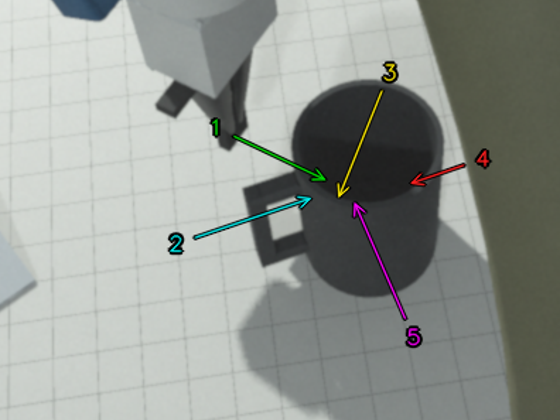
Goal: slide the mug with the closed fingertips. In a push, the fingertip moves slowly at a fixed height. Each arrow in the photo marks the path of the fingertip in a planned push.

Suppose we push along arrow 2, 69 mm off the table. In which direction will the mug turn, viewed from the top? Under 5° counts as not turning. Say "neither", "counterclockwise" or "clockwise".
neither
